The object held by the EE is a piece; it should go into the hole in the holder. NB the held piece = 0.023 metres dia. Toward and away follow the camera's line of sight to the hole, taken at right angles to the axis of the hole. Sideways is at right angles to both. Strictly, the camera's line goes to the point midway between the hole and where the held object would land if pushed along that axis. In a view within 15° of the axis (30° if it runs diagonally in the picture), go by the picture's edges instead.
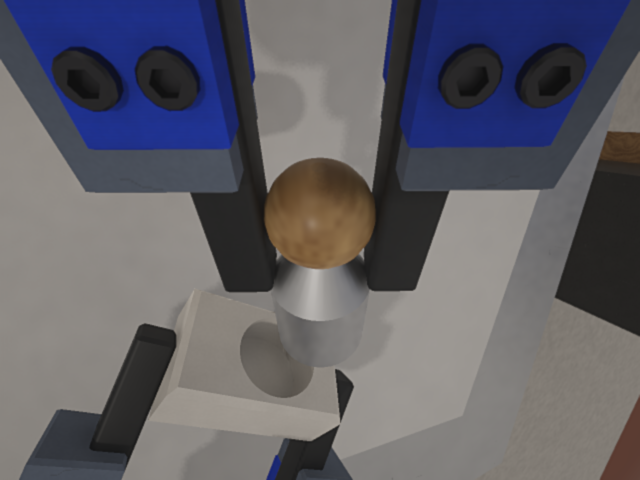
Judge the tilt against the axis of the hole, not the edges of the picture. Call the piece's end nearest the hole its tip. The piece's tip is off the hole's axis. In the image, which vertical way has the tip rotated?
Down
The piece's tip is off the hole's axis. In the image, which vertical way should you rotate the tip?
Up
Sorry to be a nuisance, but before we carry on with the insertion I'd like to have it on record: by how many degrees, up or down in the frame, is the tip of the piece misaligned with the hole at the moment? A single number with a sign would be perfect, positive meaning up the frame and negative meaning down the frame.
-22.1°
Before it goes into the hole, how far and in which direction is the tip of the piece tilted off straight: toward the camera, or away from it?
25.6° away from the camera
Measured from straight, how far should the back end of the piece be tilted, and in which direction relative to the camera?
25.6°, away from the camera
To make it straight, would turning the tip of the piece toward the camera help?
Yes
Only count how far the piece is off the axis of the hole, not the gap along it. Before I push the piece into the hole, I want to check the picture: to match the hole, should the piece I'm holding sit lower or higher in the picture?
higher
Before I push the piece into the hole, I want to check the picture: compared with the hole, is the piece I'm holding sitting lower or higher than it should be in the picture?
lower
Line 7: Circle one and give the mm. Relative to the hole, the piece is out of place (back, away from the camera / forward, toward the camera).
Back, away from the camera, 2.9 mm
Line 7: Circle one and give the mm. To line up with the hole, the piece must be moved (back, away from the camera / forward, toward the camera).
Forward, toward the camera, 2.9 mm
